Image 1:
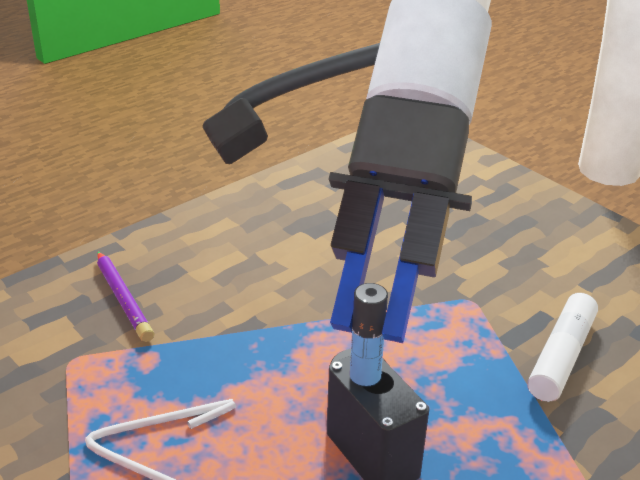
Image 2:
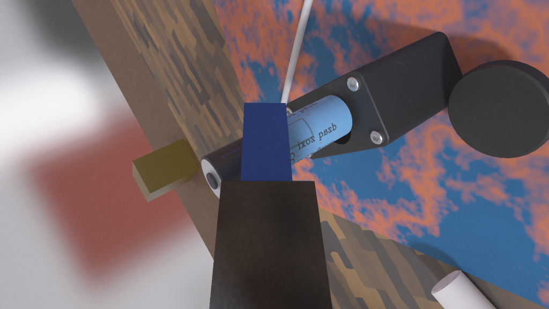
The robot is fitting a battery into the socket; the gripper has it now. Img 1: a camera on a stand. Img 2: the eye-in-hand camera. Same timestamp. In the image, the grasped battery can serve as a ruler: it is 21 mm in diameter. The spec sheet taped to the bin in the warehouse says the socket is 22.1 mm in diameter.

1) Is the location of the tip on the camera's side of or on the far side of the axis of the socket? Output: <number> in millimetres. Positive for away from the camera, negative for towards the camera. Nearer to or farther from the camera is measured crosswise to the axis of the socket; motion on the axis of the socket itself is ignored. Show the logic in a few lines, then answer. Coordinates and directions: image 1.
Image 1: tip at x=365, y=374, socket at x=377, y=382
Image 2: tip at x=336, y=115, socket at x=334, y=124
Let g be the gap along the axis, d the offset away from image 1's camera, and s the offset to the right in image 1
s ≈ -8.4 mm
In image 1 it looks 3.9 mm out along the axis: 0.72 g + 0.7 d + 0.01 s = 3.9
In image 2 it looks -3.0 mm out along the axis: 0.8 g - 0.43 d + 0.42 s = -3.0
Solving: g = 2.4 mm, d = 3.2 mm
Answer: +3.2
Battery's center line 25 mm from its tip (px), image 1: x=367, y=346
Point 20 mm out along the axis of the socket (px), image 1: x=379, y=359
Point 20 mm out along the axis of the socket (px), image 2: x=305, y=140
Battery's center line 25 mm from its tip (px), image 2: x=298, y=135
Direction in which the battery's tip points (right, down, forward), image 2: [0.79, -0.42, 0.44]
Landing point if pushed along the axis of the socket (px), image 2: x=340, y=113
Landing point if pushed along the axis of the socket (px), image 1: x=365, y=377
